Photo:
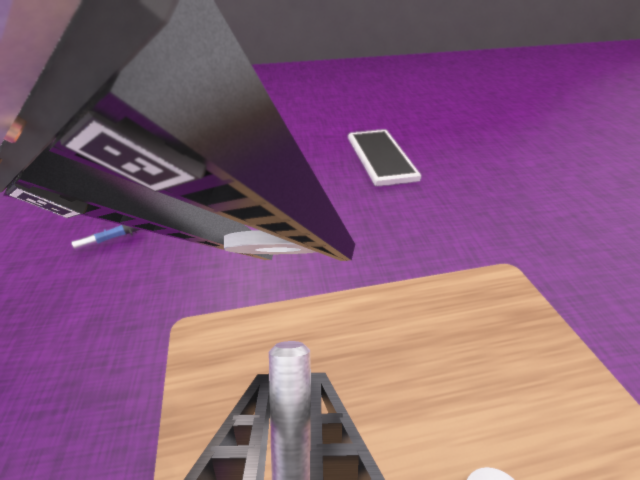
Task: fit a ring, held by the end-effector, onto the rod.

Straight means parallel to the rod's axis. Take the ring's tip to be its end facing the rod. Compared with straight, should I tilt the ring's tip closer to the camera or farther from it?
Farther from the camera.
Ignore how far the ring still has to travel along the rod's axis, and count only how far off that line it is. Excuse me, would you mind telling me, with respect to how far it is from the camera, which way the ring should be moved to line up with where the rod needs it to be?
Nearer the camera
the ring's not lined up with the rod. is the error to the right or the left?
to the left
